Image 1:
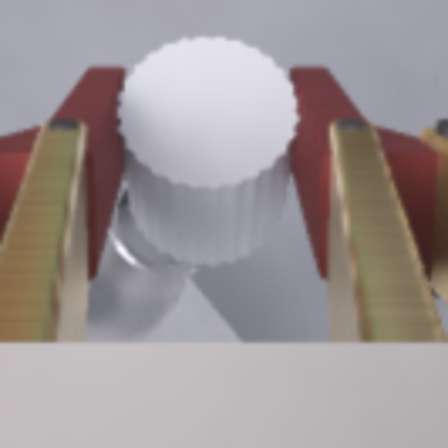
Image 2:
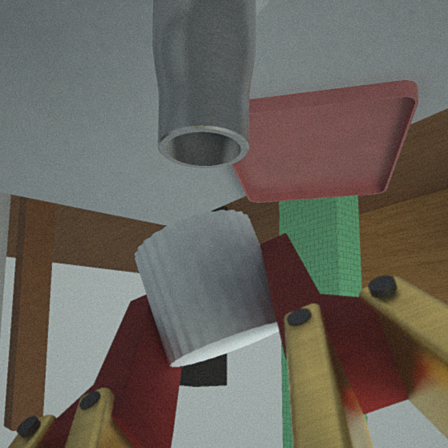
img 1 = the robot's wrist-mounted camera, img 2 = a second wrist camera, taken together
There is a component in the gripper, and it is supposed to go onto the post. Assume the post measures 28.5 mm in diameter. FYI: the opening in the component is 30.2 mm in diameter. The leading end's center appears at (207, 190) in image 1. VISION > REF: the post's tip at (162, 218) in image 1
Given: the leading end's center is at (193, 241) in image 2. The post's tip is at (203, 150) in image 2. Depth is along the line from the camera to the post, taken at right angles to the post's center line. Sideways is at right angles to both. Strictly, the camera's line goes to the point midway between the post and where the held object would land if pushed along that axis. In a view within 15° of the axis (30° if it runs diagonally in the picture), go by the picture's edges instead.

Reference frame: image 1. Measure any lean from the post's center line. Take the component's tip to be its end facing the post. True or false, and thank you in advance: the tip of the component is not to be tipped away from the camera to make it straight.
True
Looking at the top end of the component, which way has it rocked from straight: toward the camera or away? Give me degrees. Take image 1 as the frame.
Toward the camera, 11°
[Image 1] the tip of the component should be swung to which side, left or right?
left
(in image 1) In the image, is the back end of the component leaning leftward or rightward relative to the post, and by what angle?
Leftward, 18°
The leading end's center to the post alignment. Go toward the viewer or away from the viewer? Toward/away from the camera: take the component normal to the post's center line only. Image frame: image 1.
Away
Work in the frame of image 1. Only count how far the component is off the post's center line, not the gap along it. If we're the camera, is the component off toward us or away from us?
toward us
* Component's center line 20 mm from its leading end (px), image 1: (207, 140)
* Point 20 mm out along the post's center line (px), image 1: (190, 180)
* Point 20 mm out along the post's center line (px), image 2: (202, 212)
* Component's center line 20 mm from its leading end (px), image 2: (216, 306)
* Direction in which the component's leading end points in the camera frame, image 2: [-0.34, -0.91, 0.23]
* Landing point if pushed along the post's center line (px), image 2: (194, 137)
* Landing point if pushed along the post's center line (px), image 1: (161, 251)
